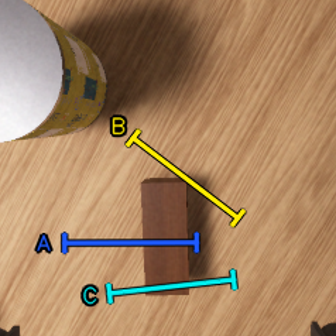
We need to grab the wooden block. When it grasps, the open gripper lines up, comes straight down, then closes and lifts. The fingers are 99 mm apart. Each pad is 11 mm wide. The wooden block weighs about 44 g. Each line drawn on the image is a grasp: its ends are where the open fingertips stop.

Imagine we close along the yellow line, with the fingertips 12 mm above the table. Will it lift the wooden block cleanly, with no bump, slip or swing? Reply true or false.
false
